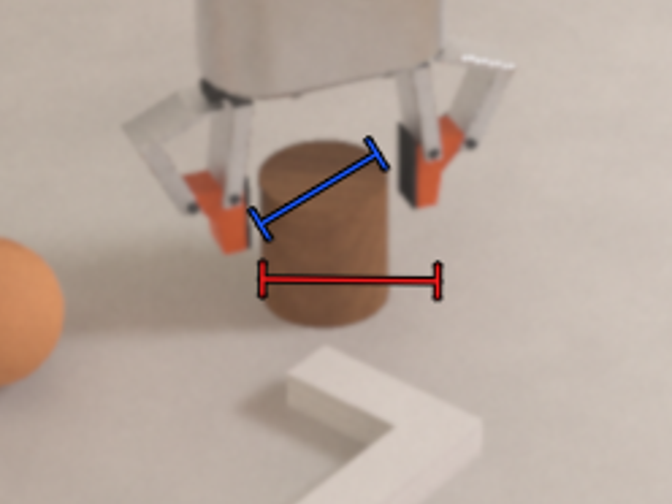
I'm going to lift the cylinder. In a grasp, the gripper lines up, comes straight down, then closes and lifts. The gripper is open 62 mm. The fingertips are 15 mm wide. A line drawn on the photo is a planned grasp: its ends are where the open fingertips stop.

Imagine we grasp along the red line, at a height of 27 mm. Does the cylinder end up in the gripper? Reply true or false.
false
